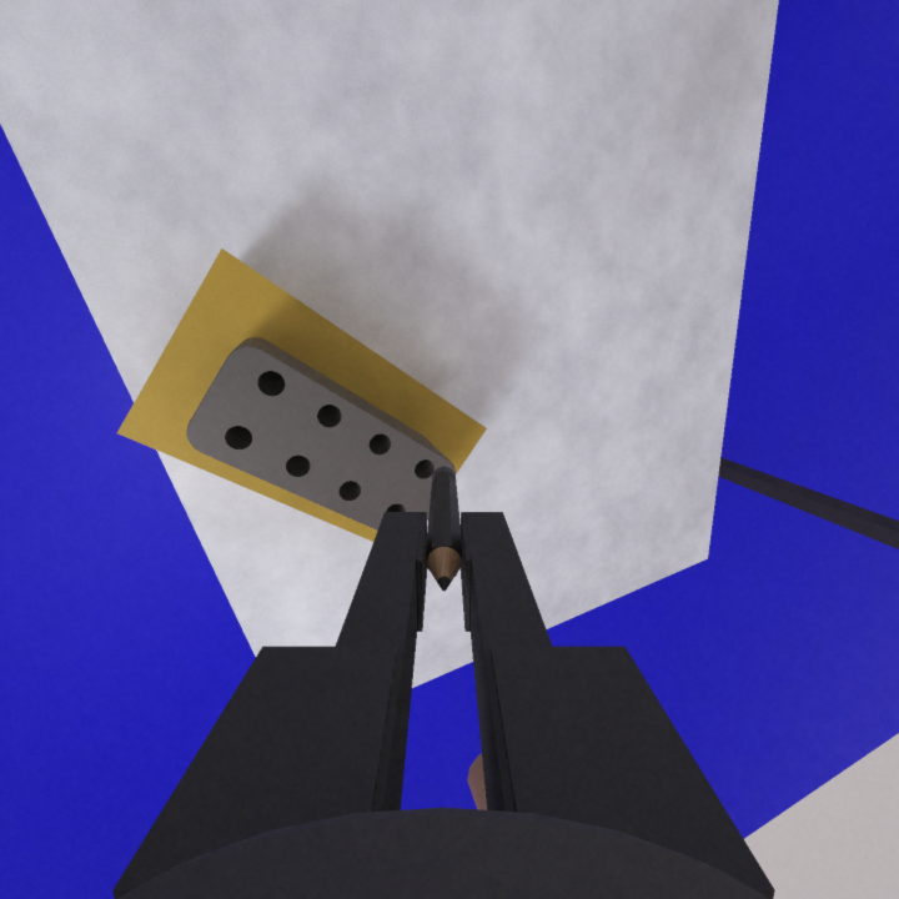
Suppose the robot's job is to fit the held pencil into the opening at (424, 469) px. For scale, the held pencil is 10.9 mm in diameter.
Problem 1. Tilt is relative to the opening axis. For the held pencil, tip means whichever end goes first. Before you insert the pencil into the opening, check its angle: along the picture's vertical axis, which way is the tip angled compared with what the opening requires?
Down

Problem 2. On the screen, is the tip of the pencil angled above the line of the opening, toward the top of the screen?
No

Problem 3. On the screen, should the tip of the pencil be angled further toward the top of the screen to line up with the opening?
Yes

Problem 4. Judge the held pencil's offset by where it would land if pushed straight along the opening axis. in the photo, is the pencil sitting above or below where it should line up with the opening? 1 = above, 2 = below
1

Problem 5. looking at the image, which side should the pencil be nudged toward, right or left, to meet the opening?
right

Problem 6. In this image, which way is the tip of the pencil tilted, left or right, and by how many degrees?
Right, 20 degrees

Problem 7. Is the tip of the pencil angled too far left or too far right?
Too far right

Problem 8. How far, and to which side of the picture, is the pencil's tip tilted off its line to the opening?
20° to the right
